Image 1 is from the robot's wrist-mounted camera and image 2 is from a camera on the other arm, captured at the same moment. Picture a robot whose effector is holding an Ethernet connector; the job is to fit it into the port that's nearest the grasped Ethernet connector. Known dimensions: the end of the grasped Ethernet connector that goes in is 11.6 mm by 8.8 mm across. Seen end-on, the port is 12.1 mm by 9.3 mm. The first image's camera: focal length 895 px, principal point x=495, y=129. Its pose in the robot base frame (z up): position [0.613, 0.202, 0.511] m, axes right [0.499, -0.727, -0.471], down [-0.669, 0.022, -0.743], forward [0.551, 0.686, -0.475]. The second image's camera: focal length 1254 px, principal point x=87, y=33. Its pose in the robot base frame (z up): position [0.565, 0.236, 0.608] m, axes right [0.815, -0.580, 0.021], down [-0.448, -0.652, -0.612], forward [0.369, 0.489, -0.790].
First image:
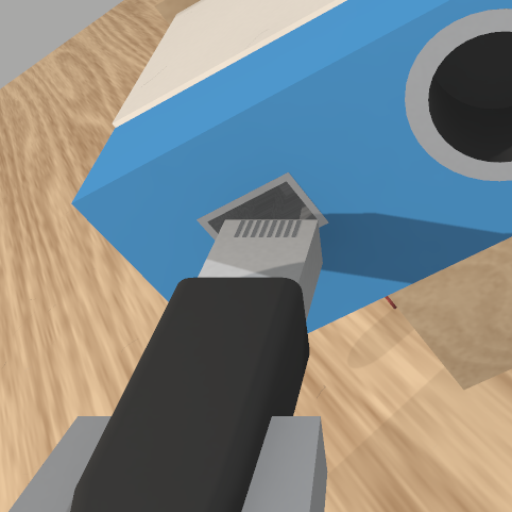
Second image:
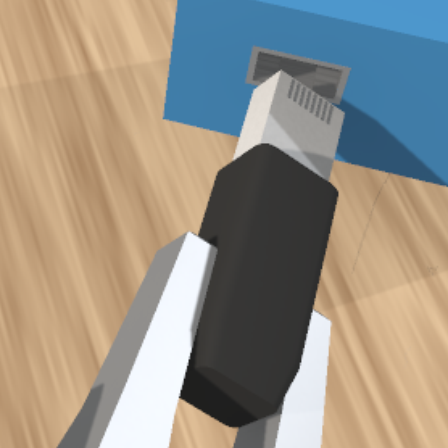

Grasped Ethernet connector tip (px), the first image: x=275, y=240
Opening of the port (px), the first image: x=263, y=221
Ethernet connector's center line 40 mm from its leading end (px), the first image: x=175, y=506
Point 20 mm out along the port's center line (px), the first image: x=235, y=329
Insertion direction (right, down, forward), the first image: [-0.07, -0.50, 0.86]
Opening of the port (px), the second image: x=296, y=75
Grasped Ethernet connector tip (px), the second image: x=299, y=99
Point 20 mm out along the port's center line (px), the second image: x=272, y=190
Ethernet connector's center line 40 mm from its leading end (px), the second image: x=235, y=337
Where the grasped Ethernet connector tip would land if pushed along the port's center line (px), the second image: x=302, y=83
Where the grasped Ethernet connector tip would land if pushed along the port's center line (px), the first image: x=278, y=226
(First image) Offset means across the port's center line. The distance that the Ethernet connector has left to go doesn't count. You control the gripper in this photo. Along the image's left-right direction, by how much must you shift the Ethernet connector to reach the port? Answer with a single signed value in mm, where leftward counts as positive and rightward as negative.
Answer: +2.0 mm
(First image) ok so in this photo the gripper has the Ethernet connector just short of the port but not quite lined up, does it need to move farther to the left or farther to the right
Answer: farther to the left
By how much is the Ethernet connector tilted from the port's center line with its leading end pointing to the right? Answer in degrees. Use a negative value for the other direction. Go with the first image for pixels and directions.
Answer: +5
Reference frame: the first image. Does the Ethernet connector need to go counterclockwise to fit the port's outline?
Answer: Yes
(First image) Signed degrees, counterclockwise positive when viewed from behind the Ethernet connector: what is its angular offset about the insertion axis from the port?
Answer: -28
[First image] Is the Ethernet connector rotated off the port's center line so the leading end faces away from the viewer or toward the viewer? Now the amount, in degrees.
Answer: Away, 1°
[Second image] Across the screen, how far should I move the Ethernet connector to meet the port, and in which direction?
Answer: 1.1 mm to the left
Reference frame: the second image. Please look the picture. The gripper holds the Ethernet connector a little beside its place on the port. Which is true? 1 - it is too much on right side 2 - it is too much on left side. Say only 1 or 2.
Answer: 1
